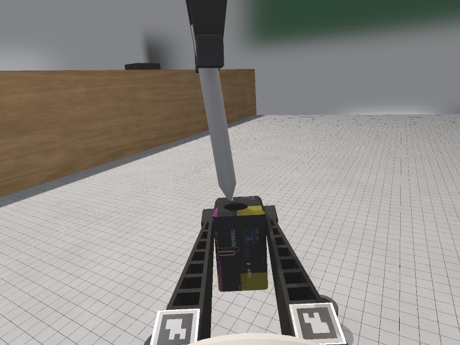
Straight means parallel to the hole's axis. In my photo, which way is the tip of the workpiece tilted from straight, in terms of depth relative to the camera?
Away from the camera
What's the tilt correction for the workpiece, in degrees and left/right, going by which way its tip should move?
5° left
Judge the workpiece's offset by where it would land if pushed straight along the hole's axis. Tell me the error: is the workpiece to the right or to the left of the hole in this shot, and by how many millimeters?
To the left, 3.6 millimeters
